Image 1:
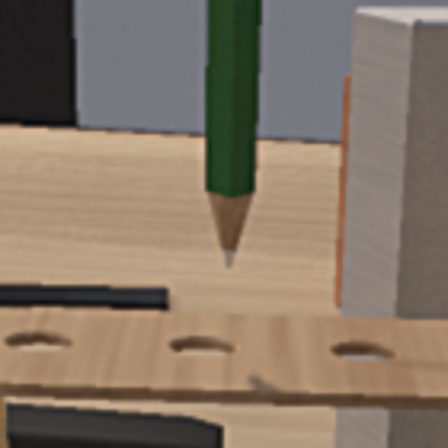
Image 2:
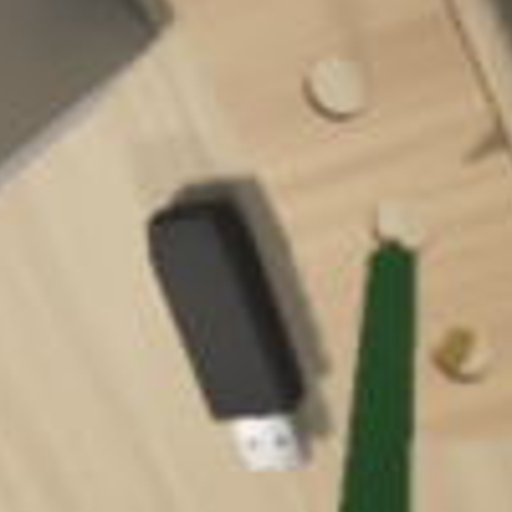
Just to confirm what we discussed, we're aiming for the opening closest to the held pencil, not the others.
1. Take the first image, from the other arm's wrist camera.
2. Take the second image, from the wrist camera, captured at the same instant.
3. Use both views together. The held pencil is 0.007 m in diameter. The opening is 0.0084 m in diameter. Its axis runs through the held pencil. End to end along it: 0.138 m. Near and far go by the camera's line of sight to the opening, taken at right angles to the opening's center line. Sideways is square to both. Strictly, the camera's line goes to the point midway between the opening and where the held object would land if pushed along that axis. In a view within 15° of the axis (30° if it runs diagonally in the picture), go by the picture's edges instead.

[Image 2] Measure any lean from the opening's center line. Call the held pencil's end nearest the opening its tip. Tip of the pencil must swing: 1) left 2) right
2
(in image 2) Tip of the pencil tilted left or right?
Left
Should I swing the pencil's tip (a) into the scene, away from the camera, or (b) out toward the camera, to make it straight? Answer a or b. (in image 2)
b
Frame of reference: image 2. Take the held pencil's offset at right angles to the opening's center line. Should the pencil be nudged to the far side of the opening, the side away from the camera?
Yes
